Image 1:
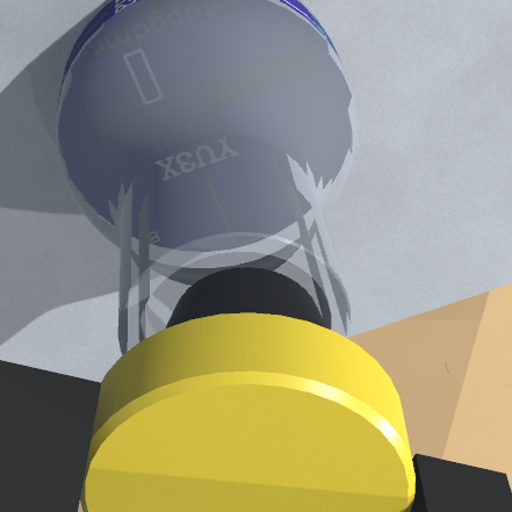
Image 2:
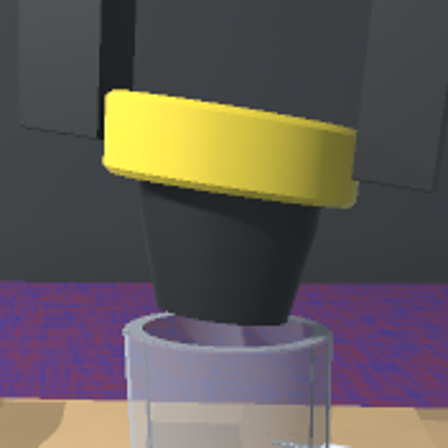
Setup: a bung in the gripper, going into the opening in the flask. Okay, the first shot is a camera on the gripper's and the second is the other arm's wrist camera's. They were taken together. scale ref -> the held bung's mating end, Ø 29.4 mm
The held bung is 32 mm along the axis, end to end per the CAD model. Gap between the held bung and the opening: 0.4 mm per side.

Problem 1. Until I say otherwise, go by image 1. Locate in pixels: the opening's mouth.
x=236, y=331

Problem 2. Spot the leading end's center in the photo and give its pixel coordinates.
x=246, y=326

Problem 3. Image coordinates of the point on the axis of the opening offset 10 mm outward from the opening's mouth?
x=242, y=375

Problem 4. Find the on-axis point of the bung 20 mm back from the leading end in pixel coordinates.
x=246, y=426

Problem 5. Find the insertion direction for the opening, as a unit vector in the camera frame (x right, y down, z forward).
[-0.10, -0.51, 0.85]

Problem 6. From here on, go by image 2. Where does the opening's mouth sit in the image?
x=229, y=328

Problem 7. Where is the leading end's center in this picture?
x=222, y=313

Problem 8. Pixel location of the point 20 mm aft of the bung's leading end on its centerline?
x=232, y=190

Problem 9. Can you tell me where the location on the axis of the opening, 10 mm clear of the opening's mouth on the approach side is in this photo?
x=228, y=270

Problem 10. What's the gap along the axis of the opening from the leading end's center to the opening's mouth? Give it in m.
0.0034 m

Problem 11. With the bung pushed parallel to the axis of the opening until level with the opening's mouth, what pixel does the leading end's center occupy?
x=223, y=332

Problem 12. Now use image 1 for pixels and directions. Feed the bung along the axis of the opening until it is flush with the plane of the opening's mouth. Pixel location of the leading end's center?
x=244, y=312

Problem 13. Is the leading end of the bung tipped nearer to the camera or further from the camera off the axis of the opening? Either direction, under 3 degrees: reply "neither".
neither

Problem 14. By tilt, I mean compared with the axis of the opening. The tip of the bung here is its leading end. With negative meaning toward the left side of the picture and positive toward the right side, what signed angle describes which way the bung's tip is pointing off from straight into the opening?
+6°

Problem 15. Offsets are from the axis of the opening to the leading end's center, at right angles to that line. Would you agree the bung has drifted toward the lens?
Yes
